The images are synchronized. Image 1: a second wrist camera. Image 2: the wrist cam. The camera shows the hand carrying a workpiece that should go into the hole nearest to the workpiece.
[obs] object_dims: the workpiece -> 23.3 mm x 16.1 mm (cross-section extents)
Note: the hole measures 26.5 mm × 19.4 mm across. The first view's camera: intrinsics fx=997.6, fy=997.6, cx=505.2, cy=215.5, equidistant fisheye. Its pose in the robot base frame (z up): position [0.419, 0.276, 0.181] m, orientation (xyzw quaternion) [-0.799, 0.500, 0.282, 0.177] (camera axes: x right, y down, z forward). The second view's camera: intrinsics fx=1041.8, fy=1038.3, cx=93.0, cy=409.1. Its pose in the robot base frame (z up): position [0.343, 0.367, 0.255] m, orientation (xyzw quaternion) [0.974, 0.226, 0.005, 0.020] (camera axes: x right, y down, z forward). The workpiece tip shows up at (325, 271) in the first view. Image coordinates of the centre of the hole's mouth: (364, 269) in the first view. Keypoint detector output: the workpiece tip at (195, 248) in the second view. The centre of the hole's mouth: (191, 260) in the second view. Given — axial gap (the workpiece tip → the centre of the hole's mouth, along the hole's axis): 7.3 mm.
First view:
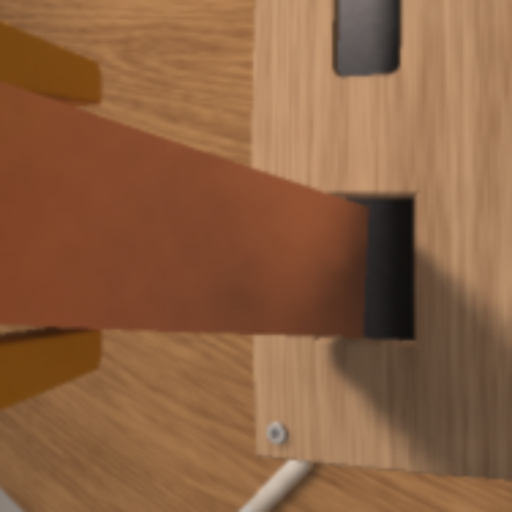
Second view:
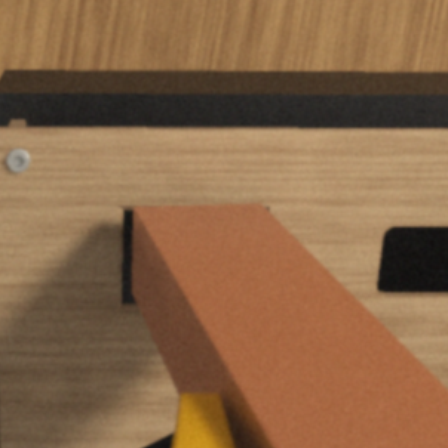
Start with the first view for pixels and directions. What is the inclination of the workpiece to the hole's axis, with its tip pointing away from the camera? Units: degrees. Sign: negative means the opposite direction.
2
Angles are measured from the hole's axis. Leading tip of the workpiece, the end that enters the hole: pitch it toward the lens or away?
Toward the lens
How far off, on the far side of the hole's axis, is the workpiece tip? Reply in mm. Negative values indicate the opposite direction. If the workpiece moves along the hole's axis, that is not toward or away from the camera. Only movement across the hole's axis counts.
4.7
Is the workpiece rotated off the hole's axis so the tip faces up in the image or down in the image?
Down
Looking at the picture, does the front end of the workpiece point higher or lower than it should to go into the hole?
lower
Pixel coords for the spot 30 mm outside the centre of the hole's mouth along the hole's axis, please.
(288, 278)
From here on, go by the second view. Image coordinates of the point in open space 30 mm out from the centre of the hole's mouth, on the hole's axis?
(206, 314)
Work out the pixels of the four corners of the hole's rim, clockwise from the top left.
(123, 210), (264, 211), (257, 308), (121, 308)
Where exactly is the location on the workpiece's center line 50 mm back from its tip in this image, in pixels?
(269, 354)
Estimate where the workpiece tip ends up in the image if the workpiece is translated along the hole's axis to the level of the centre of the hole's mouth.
(192, 237)
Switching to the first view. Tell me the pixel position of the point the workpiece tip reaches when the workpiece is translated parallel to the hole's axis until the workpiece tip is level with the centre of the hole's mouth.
(342, 269)
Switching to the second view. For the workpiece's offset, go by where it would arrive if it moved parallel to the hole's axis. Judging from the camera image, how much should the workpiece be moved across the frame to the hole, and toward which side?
1.4 mm toward the left
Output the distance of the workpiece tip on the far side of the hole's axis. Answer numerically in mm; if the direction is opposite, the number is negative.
-4.5
